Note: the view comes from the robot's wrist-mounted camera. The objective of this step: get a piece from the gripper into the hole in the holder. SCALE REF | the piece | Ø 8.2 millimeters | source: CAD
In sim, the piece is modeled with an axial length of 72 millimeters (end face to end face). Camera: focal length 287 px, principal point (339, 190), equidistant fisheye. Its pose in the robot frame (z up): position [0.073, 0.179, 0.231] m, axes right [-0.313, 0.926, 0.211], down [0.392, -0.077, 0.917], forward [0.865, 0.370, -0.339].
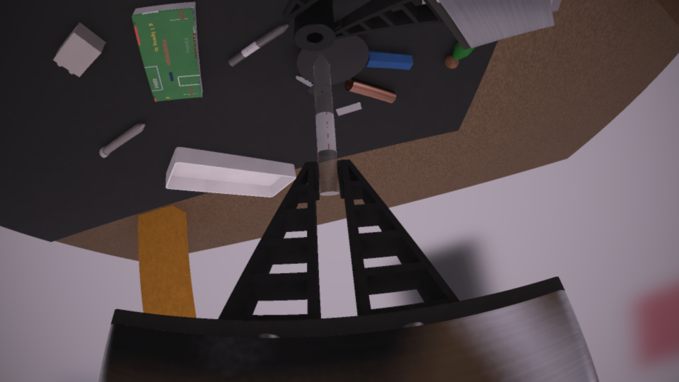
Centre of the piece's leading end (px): (321, 55)
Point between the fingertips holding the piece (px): (327, 165)
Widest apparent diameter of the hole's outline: 16 px
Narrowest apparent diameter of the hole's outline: 10 px
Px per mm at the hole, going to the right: 1.8
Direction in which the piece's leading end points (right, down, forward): [-0.07, -0.97, 0.21]
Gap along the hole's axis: 15.5 mm
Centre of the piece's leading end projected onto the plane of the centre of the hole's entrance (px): (319, 34)
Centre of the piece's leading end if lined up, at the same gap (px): (315, 59)
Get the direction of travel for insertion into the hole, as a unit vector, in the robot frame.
[-0.17, 0.09, -0.98]
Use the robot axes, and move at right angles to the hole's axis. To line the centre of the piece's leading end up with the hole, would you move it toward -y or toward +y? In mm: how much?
-y, 1.5 mm
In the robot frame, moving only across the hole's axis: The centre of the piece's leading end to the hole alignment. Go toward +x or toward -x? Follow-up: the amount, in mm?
+x, 4.2 mm
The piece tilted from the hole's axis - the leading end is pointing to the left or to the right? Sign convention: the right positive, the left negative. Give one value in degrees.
0
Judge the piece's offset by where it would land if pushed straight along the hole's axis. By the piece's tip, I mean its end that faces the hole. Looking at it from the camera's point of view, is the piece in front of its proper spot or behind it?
front
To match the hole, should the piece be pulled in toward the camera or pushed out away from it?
Pushed out
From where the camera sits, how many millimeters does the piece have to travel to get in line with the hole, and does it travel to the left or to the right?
2.8 mm, to the left
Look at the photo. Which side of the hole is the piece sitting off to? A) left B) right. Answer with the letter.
B
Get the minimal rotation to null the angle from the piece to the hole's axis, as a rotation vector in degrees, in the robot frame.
[0, 0, 0]
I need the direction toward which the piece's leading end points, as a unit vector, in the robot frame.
[-0.17, 0.09, -0.98]
